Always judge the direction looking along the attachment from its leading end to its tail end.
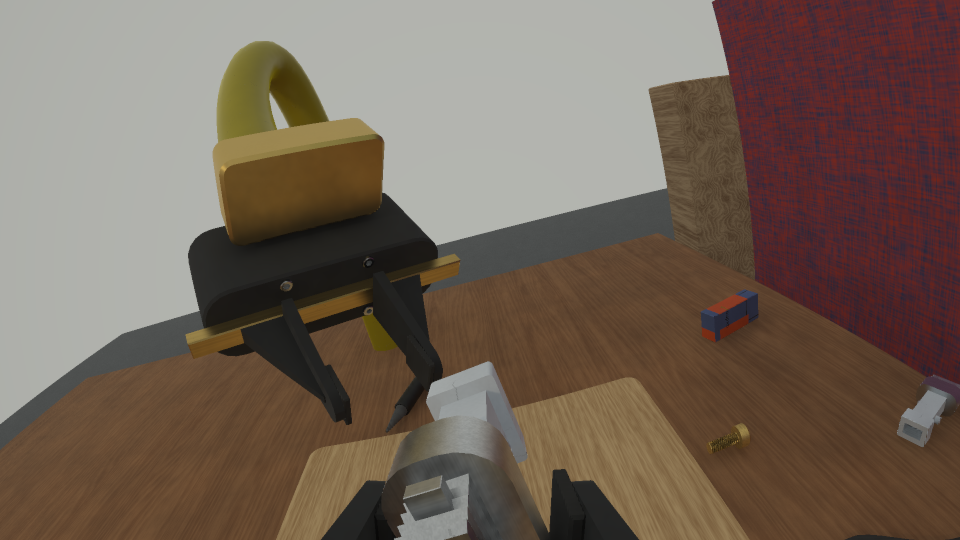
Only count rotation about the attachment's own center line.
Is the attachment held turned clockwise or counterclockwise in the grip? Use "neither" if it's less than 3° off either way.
clockwise
